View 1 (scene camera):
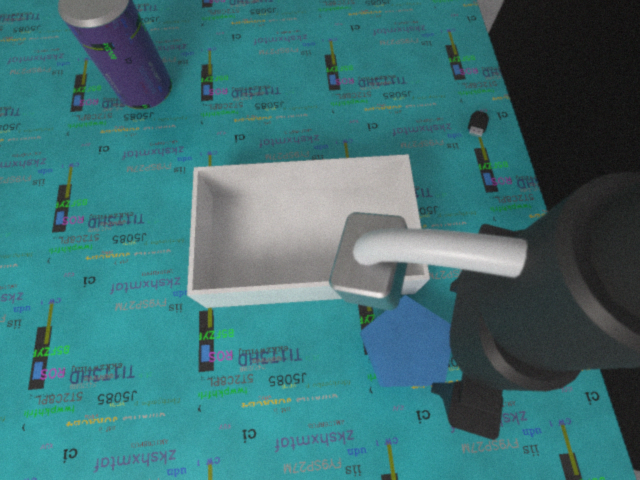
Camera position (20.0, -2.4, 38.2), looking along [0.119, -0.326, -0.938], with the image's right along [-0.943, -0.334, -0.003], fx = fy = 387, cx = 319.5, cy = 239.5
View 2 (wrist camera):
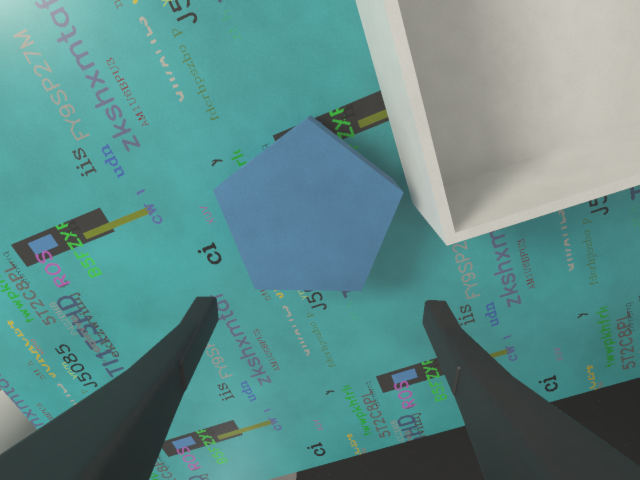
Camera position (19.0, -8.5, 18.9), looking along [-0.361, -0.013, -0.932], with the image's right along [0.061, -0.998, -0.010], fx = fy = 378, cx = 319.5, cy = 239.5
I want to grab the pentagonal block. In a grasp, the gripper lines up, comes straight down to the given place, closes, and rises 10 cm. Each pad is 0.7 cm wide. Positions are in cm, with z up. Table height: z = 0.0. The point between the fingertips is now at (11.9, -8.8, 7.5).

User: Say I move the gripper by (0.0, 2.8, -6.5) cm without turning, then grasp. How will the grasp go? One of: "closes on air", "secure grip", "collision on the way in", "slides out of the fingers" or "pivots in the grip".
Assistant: collision on the way in

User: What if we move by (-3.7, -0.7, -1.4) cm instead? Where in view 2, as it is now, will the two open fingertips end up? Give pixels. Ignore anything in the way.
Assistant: (246, 367) and (418, 370)

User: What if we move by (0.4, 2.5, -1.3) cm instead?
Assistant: (161, 277) and (351, 280)

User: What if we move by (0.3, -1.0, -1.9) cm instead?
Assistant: (255, 277) and (436, 280)

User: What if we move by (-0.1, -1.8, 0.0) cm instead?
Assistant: (270, 313) and (474, 316)

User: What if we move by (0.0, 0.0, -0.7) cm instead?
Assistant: (222, 298) and (417, 301)

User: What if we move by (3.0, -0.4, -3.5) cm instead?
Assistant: (247, 201) and (424, 203)

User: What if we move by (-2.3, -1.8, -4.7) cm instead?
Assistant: (280, 301) and (428, 303)

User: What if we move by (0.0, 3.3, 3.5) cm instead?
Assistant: (58, 371) and (330, 375)
